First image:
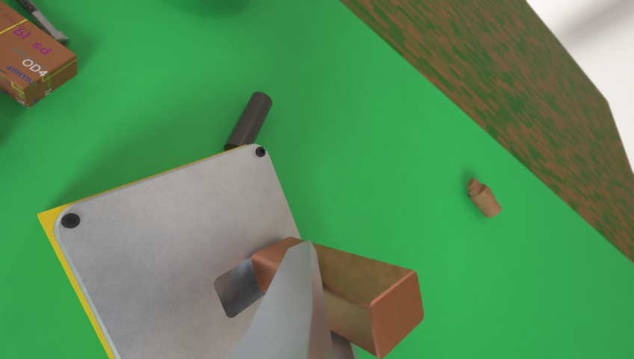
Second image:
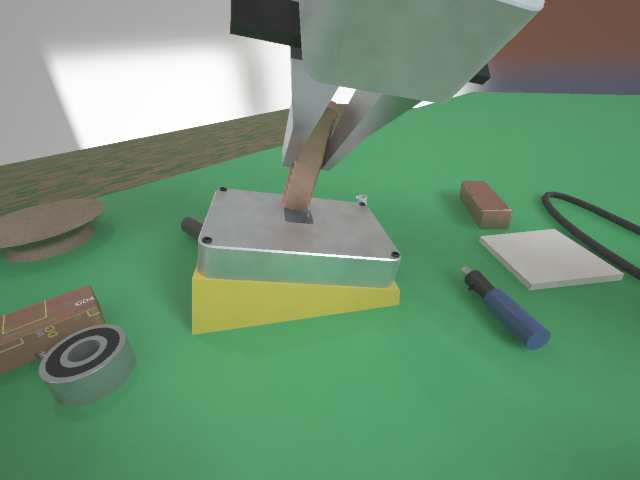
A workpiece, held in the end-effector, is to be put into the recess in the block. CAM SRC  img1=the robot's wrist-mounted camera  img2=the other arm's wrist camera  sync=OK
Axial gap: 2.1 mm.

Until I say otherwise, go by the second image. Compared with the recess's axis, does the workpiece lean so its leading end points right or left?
Left
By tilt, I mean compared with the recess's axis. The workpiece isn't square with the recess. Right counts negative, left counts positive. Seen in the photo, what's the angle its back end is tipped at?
-7°
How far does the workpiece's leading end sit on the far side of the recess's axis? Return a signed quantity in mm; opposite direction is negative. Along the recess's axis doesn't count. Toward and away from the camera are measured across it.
19
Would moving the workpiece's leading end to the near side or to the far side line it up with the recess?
Near side
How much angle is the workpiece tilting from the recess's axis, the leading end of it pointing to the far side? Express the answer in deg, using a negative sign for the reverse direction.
4
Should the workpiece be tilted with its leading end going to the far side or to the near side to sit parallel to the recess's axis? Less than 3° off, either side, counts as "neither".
Near side
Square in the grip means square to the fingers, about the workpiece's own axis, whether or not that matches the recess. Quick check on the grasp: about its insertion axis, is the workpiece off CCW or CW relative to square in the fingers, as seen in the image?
CW
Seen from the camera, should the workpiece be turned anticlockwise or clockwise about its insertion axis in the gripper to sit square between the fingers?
Anticlockwise
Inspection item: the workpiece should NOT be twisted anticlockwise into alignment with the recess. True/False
False
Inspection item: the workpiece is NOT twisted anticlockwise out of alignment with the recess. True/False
True
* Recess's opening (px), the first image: [244, 285]
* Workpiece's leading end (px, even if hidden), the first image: [276, 262]
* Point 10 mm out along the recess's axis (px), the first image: [254, 287]
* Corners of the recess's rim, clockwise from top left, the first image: [211, 281], [258, 252], [273, 288], [228, 320]
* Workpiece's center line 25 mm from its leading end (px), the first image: [305, 274]
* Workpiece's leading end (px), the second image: [294, 202]
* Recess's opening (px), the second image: [298, 215]
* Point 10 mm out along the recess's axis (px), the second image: [300, 202]
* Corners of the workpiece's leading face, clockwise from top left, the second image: [283, 193], [306, 198], [306, 212], [282, 206]
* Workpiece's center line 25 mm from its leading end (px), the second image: [303, 172]
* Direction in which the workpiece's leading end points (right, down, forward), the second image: [-0.29, 0.82, 0.50]
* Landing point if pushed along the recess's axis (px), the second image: [294, 205]
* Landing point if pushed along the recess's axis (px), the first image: [273, 261]
